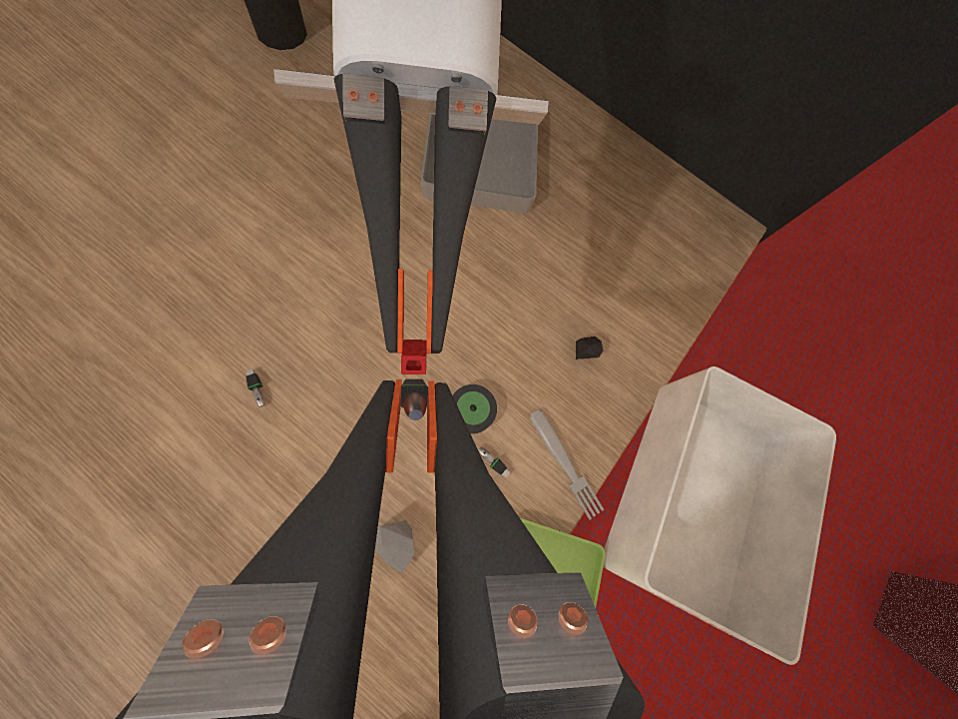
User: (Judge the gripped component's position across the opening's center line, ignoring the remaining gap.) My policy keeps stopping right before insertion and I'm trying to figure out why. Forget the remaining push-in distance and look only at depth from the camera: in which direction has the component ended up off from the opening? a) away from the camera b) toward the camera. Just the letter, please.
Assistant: a
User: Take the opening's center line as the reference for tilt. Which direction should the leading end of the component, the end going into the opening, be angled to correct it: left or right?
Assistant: right
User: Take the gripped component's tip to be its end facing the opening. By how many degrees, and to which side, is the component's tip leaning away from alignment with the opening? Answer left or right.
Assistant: 2 degrees, left
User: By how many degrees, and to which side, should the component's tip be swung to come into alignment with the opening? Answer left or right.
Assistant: 2 degrees, right
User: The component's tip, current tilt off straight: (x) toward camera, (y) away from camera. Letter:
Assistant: y
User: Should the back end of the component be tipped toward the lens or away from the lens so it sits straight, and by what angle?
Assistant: Away from the lens, 9°
